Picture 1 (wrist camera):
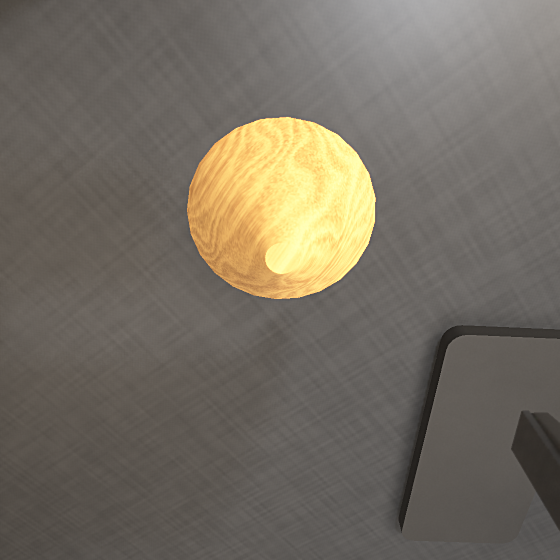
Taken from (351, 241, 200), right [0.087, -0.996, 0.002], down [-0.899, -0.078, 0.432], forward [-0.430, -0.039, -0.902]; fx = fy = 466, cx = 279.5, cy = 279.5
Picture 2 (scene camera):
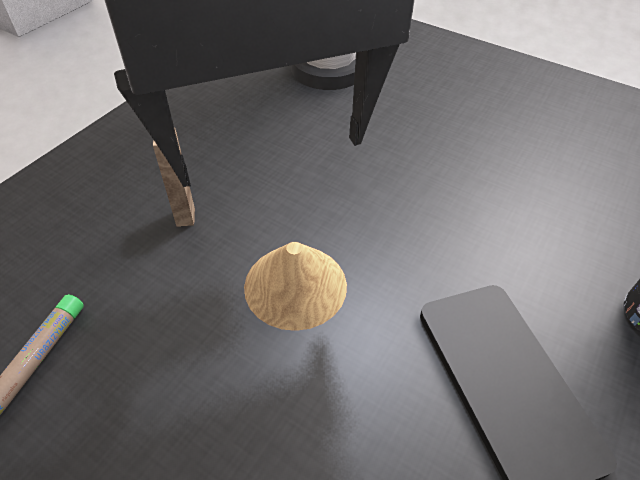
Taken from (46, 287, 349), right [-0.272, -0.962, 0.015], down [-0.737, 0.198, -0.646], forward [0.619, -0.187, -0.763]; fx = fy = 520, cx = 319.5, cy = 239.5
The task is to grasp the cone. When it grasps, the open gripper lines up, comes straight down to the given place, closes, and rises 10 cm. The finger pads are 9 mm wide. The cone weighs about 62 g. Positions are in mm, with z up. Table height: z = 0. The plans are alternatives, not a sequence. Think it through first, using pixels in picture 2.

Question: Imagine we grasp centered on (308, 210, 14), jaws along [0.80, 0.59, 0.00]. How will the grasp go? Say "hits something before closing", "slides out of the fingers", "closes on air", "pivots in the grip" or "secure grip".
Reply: Open fingertips: (270, 221) and (369, 282)
Their height above the table: 14 mm
Way in: clear.
The fingers overlap it by 6 mm from their tips.
They meet a corner or a slope.
That's too steep for friction to hold.
Answer: slides out of the fingers

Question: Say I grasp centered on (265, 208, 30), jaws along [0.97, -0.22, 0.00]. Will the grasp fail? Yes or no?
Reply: Open fingertips: (331, 227) and (340, 341)
Their height above the table: 30 mm
Way in: clear.
Between the pads: nothing. They close 6 mm to the side of it.
Answer: Yes
